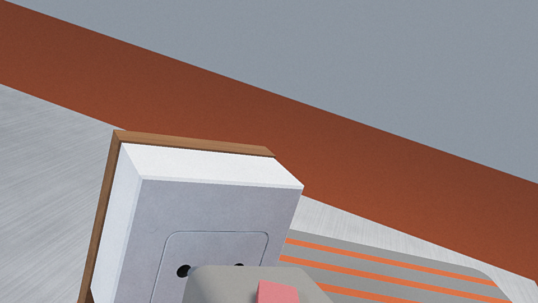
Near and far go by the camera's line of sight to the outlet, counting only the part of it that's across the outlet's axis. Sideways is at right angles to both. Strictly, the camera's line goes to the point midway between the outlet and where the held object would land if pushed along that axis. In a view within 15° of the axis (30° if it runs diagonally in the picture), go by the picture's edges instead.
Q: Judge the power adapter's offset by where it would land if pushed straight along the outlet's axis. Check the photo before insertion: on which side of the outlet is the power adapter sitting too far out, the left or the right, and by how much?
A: The right, 2.6 mm
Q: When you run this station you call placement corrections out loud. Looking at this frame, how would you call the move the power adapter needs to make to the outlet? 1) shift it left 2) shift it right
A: 1
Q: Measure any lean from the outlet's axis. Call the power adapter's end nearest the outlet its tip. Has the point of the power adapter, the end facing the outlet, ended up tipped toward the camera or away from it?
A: Away from it
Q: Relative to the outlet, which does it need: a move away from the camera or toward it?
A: away
